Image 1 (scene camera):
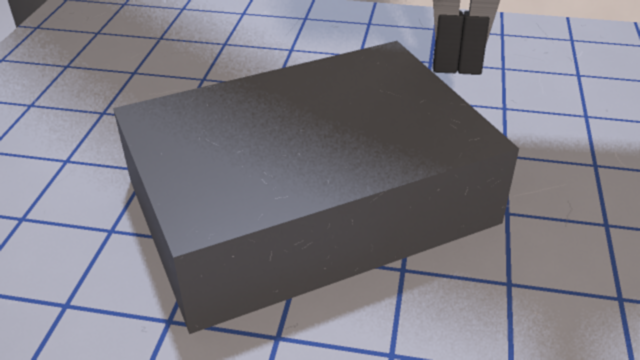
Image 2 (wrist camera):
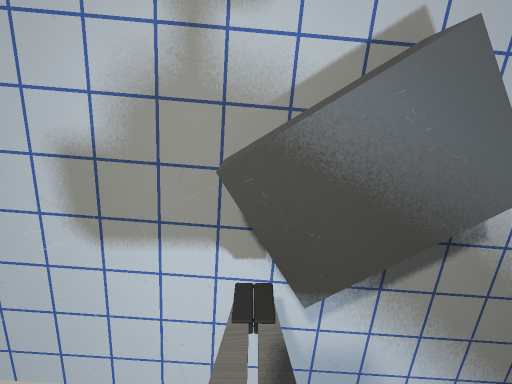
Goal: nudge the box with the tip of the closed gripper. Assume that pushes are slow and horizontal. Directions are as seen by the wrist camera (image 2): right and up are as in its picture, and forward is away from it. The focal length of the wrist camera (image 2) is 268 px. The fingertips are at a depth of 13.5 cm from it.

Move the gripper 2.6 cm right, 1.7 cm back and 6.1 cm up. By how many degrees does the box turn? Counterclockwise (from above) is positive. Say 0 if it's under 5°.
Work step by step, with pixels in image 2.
The push goes from (253, 288) to (312, 163).
In image 2, it goes mostly up.
The center of mass is at (364, 175). Projected to the push's height, it's at (369, 178).
The push's line passes left of the center of mass.
Pushing up, left of the center of mass, turns it clockwise.
Answer: -20

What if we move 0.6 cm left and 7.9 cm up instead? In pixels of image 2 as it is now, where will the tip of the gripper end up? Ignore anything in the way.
(241, 130)

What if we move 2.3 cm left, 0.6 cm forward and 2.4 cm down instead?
(209, 331)
